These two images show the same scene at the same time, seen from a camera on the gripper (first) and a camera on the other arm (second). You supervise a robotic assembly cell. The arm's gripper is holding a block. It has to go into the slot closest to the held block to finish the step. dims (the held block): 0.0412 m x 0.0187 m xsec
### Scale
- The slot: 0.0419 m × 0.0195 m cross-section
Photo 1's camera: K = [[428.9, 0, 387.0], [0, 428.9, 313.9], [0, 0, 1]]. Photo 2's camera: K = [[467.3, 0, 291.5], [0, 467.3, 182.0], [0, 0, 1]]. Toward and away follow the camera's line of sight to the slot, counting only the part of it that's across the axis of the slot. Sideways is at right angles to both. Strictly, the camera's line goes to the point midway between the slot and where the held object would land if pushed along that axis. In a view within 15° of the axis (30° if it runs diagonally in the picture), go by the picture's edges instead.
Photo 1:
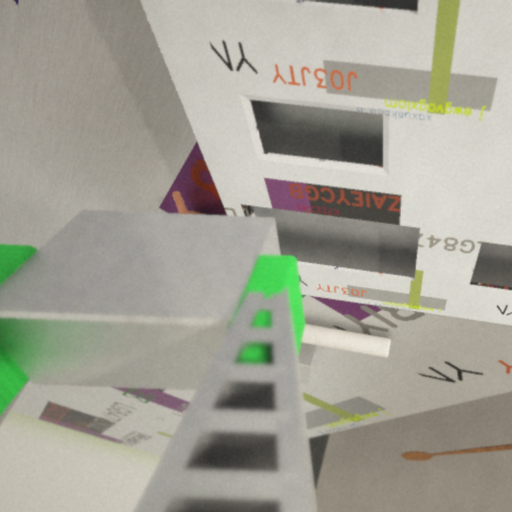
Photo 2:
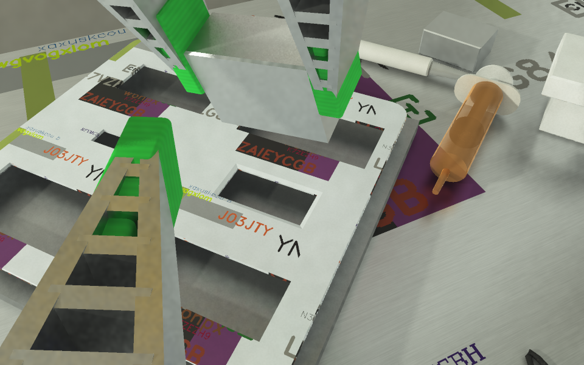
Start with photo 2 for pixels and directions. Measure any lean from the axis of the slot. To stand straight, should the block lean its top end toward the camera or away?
away
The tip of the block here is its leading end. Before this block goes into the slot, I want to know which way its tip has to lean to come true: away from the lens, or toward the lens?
Toward the lens
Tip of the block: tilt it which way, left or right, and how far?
14° to the left
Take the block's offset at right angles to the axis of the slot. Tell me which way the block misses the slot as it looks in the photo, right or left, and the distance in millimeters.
Right, 7.9 millimeters
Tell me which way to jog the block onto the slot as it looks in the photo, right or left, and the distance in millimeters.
Left, 7.9 millimeters
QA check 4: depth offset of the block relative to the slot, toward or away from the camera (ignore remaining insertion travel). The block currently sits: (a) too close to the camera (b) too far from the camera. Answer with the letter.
a
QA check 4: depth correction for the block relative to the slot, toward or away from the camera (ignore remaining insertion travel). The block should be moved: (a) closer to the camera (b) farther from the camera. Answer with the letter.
b
